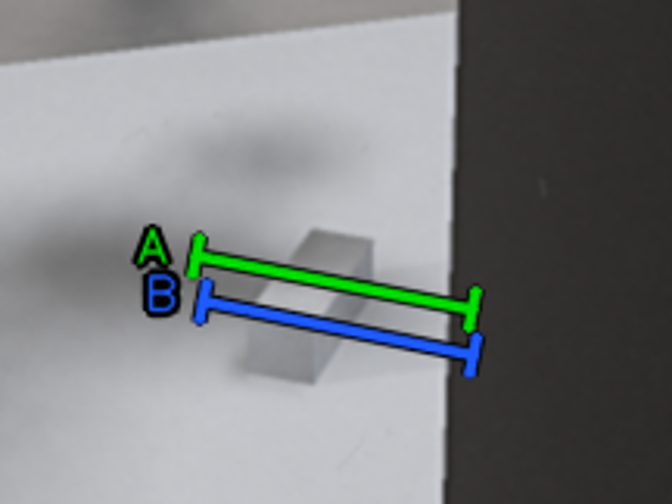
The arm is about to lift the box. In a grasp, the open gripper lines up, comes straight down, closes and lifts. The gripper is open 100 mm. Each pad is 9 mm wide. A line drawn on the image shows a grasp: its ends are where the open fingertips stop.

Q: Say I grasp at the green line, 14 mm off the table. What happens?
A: It's held firmly, and lifts cleanly.
